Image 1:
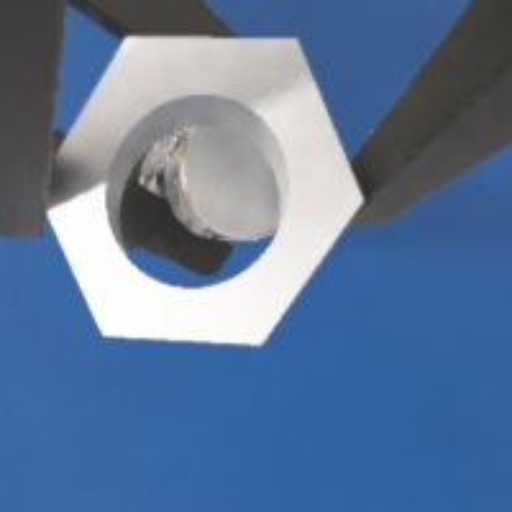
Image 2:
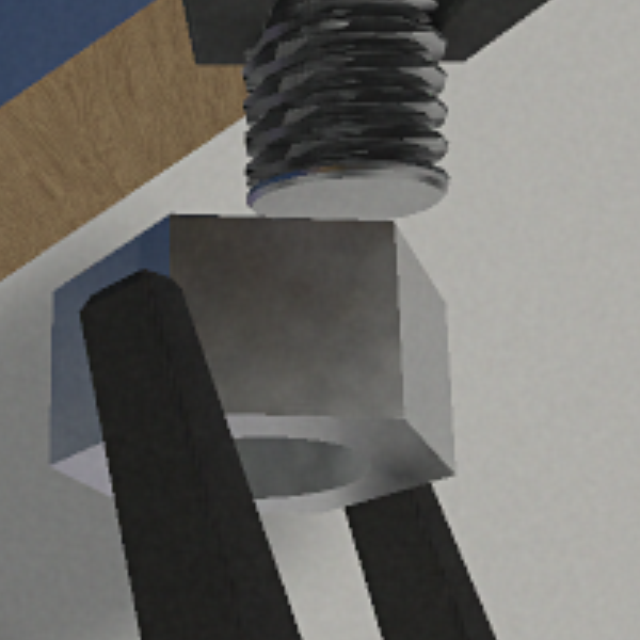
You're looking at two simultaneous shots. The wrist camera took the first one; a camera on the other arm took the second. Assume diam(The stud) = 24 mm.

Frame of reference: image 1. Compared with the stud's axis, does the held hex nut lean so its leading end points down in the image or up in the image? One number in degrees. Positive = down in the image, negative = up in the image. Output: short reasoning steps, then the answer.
Leading end at (198, 213)
20 mm back along its center line: (195, 194)
If it were straight, that would be at (225, 208)
The difference has a component of 13.9 px up in the image
At about 7.87 px/mm, that's 13.9 / 7.87 = 1.8 mm
Its rear end leans asin(1.8 / 20) = 5° that way, so its leading end points down in the image
So: 5
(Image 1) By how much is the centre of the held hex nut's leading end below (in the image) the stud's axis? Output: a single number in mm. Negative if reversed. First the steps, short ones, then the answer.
Leading end at (198, 213), stud at (250, 164)
Gap along the axis ≈ 11.4 mm
Pushed straight on, it lands at (186, 215)
Its miss has a component of 51.2 px down in the image
Scale that way ≈ 6.56 px/mm
Offset = 51.2 / 6.56 = 7.8 mm
So: 7.8
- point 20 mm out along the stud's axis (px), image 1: (282, 153)
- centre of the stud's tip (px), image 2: (346, 203)
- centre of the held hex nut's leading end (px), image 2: (251, 295)
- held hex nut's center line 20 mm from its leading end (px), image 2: (254, 467)
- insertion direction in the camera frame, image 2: [-0.02, -1.00, 0.01]
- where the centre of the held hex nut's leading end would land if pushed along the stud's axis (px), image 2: (249, 193)
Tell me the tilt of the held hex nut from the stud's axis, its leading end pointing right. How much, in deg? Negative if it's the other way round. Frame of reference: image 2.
0
